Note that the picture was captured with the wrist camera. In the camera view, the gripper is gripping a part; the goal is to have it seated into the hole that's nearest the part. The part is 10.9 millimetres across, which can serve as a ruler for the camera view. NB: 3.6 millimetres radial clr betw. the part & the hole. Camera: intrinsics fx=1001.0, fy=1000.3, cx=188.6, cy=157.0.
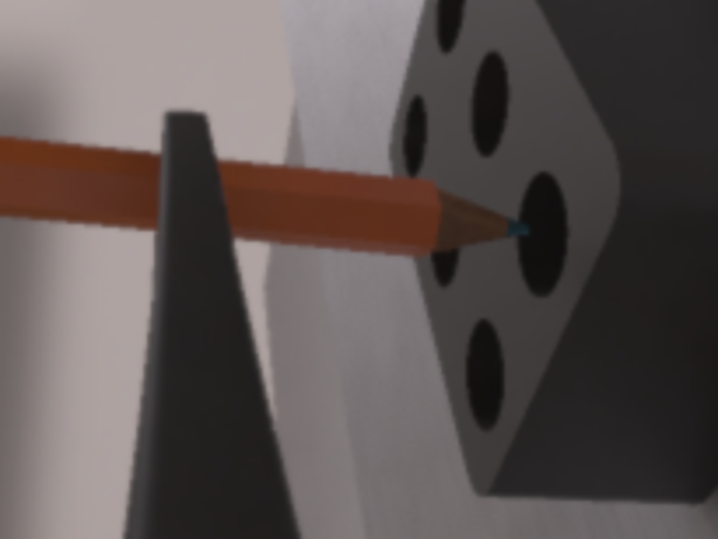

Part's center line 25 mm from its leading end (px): [348, 211]
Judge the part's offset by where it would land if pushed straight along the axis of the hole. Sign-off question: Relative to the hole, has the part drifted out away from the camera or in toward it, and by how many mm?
In toward the camera, 5 mm
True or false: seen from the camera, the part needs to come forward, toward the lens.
False
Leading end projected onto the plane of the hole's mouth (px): [556, 231]
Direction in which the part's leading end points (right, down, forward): [0.99, 0.10, 0.06]
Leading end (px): [527, 229]
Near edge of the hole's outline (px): [568, 236]
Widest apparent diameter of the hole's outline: 127 px
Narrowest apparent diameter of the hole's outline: 51 px
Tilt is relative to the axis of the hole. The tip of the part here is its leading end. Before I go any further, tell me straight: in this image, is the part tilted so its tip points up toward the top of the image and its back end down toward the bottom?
No
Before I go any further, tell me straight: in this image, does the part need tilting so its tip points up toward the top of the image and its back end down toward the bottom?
Yes
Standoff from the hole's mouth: 0.004 m
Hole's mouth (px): [541, 234]
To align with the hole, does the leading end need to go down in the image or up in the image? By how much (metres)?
0.001 m down
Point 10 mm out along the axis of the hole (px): [472, 231]
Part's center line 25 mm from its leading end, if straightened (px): [347, 220]
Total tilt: 3 degrees
